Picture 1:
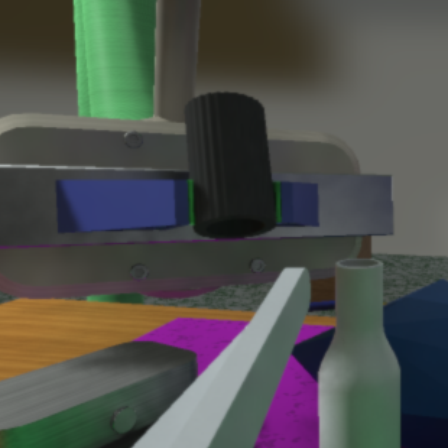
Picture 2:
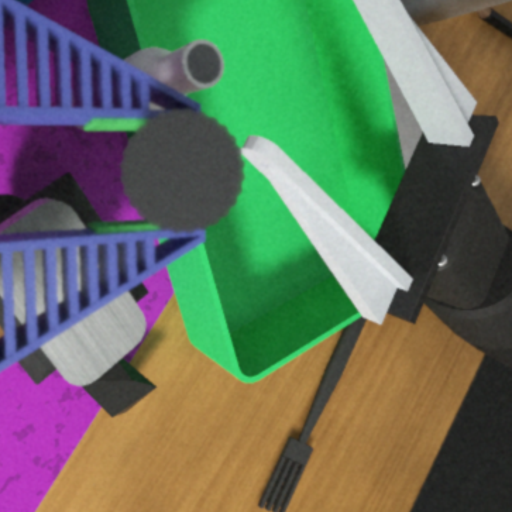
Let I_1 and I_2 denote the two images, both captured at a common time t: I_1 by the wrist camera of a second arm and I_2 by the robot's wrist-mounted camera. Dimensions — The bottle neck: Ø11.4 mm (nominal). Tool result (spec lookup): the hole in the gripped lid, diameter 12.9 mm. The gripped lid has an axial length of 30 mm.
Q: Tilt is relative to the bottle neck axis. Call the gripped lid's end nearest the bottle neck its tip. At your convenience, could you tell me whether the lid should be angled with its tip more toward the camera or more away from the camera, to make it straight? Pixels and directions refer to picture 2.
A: Toward
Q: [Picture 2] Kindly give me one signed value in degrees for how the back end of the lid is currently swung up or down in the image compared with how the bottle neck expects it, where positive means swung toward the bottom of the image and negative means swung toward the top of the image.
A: -7°
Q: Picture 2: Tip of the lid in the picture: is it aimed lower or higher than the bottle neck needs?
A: lower
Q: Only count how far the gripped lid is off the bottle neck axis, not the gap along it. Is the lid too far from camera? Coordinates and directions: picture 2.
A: No
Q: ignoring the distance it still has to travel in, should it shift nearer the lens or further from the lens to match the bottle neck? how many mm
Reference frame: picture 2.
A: further from the lens, 16.5 mm
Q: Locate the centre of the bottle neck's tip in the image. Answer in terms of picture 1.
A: (359, 262)
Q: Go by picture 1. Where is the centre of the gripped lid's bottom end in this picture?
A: (236, 227)
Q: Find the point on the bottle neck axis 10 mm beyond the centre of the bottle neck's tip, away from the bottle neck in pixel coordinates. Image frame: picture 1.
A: (358, 221)
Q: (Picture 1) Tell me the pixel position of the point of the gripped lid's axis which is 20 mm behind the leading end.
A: (228, 148)
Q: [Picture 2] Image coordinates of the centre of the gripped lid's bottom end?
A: (177, 174)
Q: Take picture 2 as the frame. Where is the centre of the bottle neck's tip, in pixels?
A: (204, 63)
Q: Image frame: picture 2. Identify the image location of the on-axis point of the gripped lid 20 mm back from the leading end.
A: (180, 172)
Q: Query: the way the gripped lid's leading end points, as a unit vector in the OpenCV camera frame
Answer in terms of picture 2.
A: [0.01, -0.01, 1.00]
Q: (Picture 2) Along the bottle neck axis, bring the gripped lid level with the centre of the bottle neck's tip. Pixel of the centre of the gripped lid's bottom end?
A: (161, 173)
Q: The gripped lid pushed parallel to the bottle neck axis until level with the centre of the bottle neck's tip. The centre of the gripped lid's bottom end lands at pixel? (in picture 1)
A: (237, 263)
